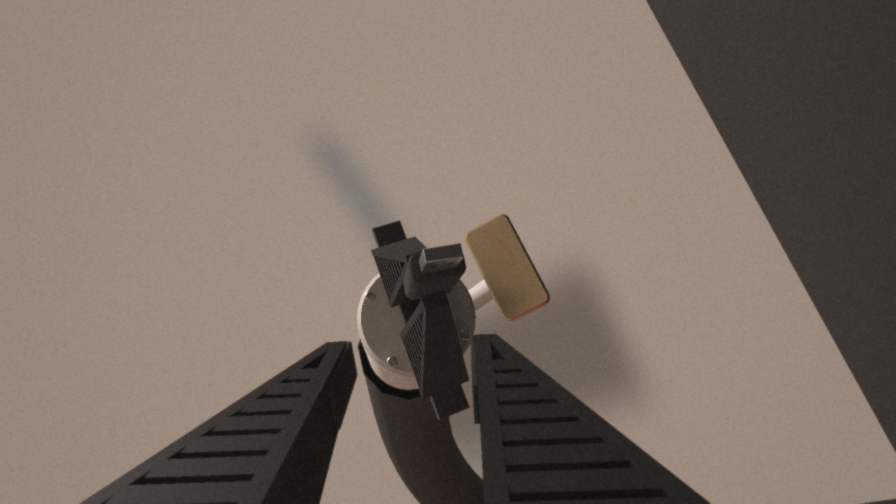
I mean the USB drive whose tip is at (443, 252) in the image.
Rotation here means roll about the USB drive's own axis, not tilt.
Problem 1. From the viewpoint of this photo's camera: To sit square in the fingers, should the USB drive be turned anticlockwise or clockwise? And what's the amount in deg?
8° anticlockwise
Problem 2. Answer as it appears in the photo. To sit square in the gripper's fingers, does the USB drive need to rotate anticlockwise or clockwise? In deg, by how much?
8° anticlockwise
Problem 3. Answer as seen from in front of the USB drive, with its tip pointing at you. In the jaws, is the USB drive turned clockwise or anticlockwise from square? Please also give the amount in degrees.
8° clockwise
